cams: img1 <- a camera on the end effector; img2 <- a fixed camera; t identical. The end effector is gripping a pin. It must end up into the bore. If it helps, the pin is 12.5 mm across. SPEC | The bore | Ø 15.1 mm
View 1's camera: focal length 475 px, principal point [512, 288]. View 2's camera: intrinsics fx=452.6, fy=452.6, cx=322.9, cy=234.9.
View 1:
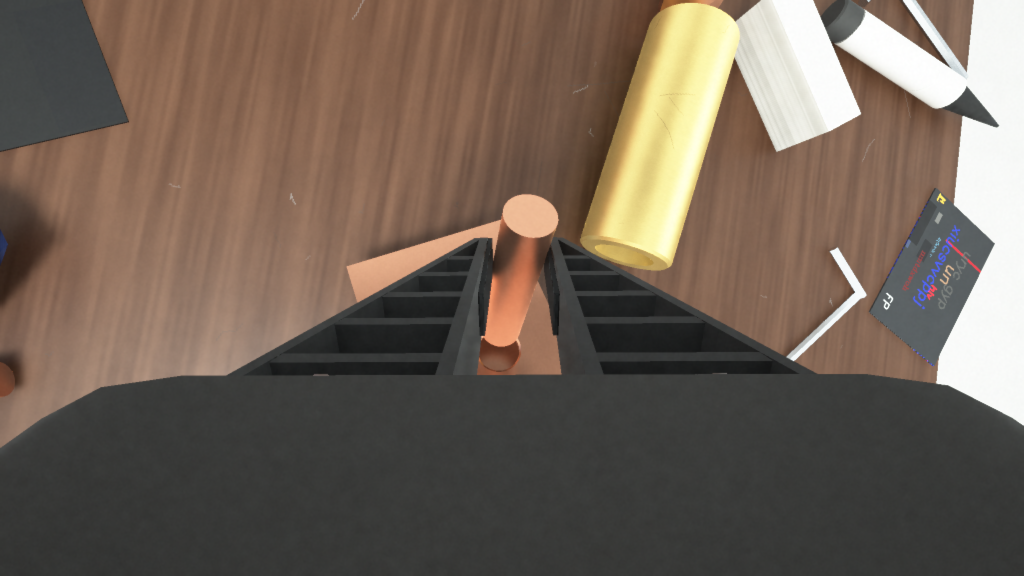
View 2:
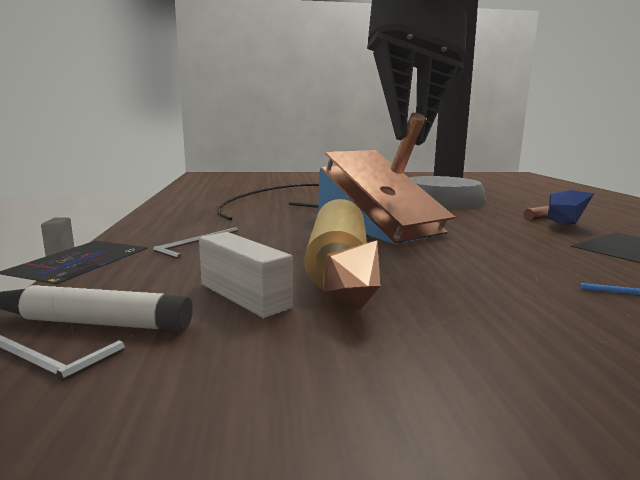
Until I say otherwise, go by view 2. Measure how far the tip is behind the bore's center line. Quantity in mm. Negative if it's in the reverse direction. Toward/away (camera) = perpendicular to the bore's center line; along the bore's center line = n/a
0

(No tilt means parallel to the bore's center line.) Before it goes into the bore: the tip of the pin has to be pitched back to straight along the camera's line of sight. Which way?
Toward the lens

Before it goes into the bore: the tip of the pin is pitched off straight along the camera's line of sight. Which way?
Away from the lens

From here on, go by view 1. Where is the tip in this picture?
[500, 328]

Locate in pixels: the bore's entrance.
[498, 349]

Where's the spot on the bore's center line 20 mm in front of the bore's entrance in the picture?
[502, 331]

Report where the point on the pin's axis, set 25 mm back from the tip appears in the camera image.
[511, 286]

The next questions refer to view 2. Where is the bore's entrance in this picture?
[388, 190]

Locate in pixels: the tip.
[397, 169]

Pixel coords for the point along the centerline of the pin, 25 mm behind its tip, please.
[406, 146]

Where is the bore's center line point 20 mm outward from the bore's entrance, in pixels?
[395, 172]

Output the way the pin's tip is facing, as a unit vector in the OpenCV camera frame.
[-0.20, 0.70, 0.68]

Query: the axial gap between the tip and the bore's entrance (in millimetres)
23

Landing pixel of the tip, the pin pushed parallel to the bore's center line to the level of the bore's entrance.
[389, 190]

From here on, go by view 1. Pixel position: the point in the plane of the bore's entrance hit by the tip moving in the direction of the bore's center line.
[496, 349]
